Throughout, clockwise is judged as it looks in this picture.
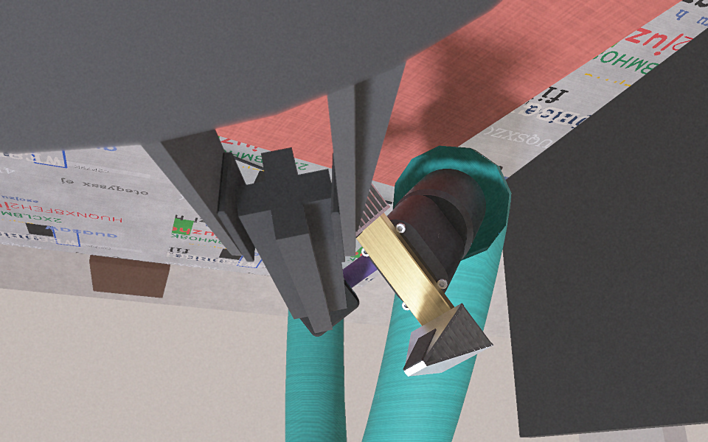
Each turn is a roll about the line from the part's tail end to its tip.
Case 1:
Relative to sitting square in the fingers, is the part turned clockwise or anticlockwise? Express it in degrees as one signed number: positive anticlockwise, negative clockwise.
12.5
